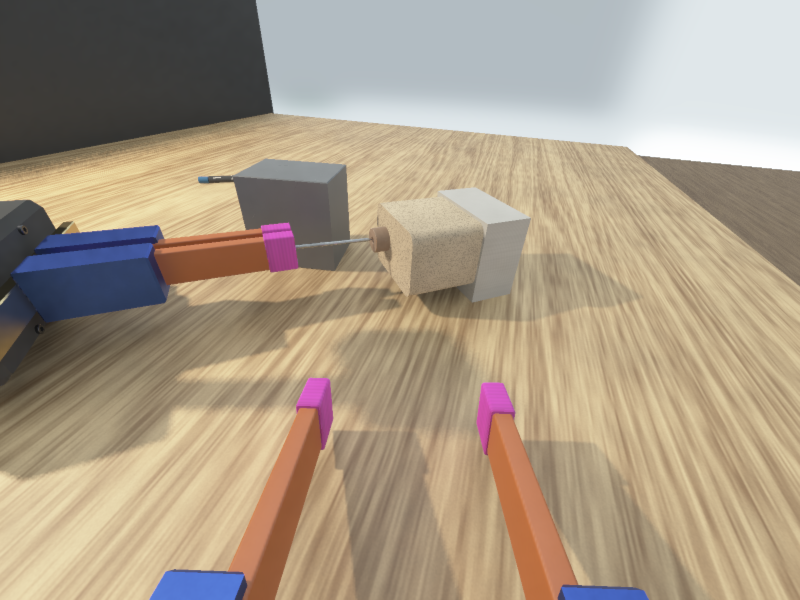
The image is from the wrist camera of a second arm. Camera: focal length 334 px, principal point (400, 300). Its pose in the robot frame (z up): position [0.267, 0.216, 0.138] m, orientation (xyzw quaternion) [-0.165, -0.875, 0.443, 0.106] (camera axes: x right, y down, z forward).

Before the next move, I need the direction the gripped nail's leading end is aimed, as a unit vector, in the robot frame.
[-1.00, 0.08, 0.00]
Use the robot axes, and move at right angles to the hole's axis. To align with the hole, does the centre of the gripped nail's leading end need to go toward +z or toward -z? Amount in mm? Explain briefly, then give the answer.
Move toward the bottom of the picture ≈ 0.8 mm, along [0.00, 0.45, -0.89]
Move further from the camera ≈ 0.5 mm, along [0.00, -0.89, -0.45]
z: 0.8 × -0.89 + 0.5 × -0.45 = -0.9 mm
Final answer: 0.9 mm -z
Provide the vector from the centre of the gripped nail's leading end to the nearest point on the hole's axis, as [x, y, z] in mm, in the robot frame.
[0.0, -0.1, -1.0]
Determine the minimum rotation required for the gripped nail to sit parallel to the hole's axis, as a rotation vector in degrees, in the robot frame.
[0, 0, 5]
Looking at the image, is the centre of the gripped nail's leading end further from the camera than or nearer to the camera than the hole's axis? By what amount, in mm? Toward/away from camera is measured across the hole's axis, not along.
Hard to tell from this view: somewhere between 3.0 mm nearer and 7.0 mm further. A closer look or another angle would help.
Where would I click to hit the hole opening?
(372, 240)
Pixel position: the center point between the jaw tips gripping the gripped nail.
(293, 245)
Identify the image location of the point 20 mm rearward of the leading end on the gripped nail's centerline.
(343, 242)
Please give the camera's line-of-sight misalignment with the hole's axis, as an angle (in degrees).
73
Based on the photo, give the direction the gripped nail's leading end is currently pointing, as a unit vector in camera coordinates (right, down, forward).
[0.95, -0.15, 0.27]
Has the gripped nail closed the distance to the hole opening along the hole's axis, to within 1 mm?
Yes
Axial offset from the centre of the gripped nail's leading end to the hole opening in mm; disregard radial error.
0.2 mm
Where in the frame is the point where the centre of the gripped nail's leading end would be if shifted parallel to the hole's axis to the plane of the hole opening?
(372, 239)
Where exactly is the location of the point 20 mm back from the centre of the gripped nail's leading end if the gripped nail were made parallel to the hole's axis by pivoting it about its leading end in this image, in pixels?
(343, 243)
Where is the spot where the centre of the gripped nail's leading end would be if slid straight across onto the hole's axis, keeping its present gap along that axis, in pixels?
(372, 240)
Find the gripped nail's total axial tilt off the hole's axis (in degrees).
5
